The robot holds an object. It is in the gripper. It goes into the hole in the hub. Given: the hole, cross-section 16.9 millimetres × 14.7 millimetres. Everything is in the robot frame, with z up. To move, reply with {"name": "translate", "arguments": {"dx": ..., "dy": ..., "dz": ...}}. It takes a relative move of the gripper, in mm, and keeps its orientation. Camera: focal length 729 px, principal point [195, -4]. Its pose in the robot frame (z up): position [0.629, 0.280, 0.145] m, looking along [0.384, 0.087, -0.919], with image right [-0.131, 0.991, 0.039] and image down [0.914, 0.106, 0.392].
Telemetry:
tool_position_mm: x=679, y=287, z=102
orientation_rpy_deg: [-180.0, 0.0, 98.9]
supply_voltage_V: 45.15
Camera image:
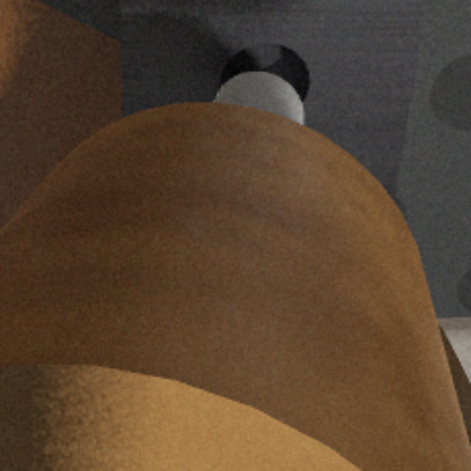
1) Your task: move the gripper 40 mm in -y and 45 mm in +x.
{"name": "translate", "arguments": {"dx": 45, "dy": -40, "dz": 0}}

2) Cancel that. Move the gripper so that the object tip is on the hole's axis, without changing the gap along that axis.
{"name": "translate", "arguments": {"dx": -1, "dy": 2, "dz": 0}}
